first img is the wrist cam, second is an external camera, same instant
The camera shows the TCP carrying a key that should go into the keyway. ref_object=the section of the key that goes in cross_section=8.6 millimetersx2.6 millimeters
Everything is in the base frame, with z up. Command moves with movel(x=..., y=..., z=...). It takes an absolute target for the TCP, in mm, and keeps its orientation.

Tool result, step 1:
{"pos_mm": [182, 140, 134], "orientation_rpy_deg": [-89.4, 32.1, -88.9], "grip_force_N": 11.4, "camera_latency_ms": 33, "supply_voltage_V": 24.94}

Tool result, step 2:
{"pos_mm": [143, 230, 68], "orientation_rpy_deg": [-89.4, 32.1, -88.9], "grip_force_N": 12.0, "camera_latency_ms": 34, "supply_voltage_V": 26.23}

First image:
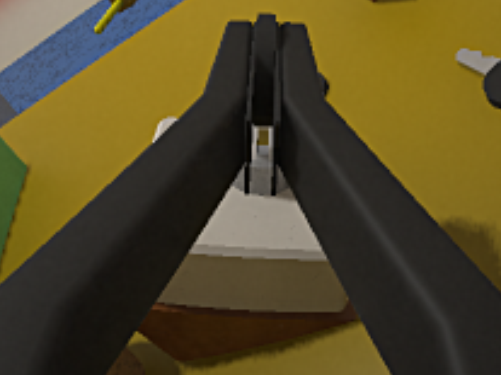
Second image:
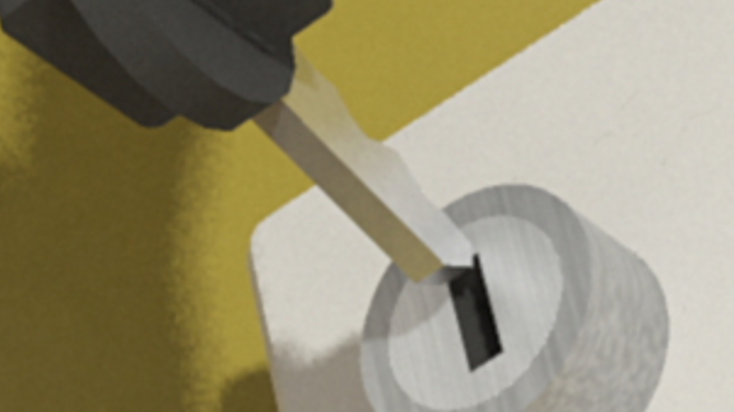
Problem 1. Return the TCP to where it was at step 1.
movel(x=182, y=140, z=134)
